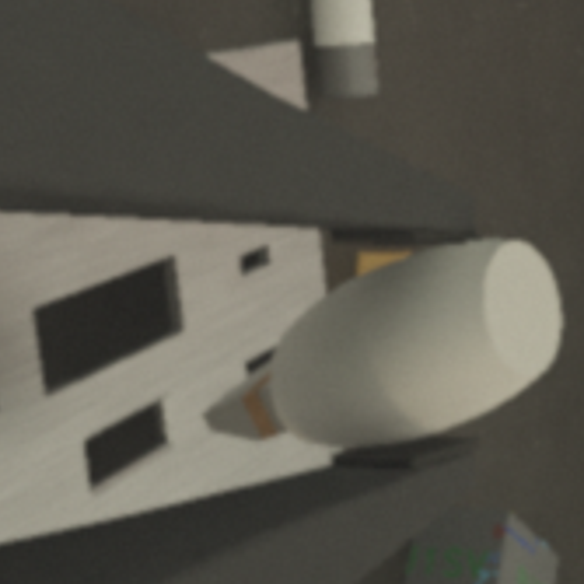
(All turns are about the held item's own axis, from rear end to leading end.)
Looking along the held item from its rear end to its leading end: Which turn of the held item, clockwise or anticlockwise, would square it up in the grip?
clockwise
